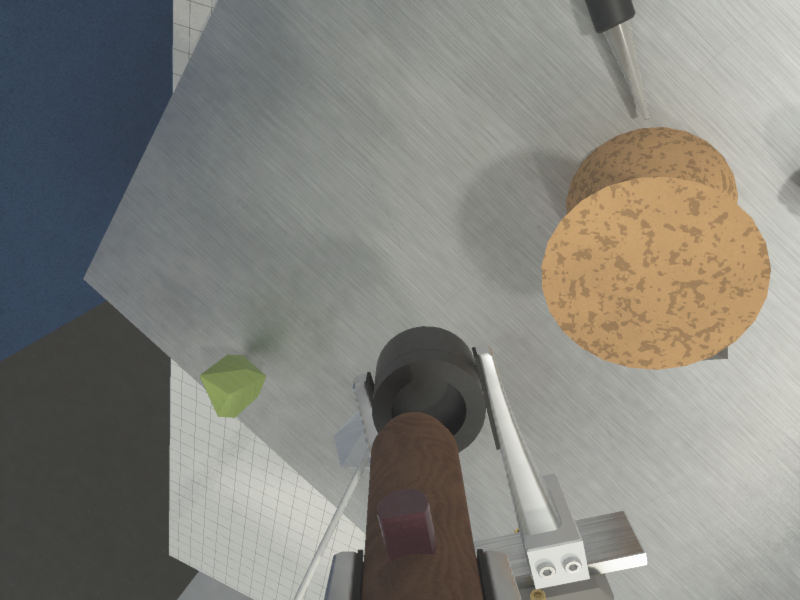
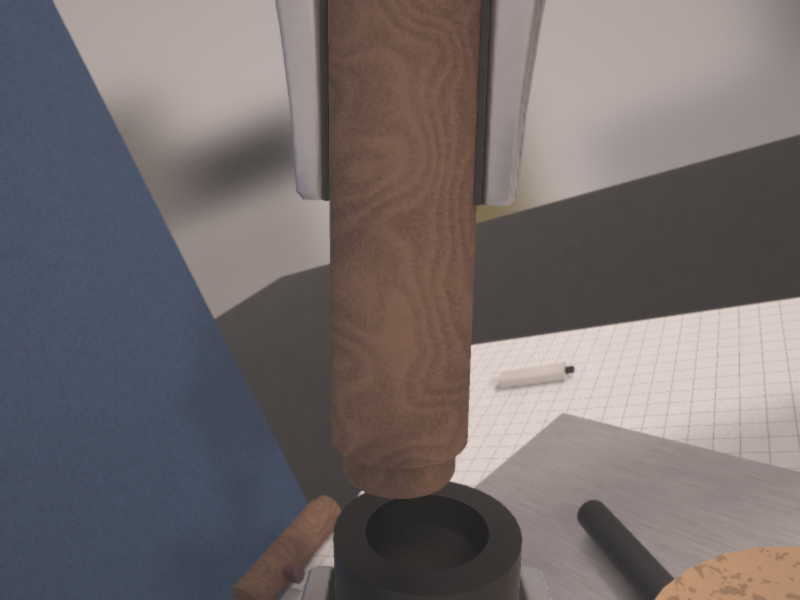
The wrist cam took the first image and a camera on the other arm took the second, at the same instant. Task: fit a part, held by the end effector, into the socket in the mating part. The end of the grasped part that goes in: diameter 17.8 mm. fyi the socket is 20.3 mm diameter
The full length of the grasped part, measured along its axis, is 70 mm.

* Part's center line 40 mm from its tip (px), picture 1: (419, 557)
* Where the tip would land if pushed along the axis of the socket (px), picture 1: (413, 418)
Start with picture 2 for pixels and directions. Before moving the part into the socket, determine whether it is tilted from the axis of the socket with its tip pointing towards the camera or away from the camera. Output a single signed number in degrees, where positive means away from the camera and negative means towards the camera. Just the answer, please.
-1
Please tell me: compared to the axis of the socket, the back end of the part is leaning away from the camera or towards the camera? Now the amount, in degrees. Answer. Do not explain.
Away, 1°
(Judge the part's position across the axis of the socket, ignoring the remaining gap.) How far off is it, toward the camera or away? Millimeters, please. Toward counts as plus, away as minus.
+0.9 mm
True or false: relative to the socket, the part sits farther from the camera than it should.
False
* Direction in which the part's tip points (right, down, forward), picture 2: [-0.01, 0.98, 0.22]
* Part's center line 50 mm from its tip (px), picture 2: (403, 144)
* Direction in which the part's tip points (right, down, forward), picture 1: [0.00, -0.32, 0.95]
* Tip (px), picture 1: (413, 441)
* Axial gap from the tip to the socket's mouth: 11.3 mm
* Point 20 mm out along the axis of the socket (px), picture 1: (432, 454)
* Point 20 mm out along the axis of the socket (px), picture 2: (428, 416)
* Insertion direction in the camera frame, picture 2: [0.00, 0.97, 0.23]
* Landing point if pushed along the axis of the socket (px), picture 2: (399, 531)
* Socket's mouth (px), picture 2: (427, 528)
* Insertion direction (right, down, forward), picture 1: [0.01, -0.33, 0.94]
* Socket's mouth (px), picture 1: (428, 411)
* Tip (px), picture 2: (399, 469)
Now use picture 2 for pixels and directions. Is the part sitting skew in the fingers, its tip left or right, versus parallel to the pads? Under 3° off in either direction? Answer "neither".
neither
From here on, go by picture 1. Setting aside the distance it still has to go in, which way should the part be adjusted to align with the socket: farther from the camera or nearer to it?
Nearer
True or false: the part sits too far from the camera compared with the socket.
True
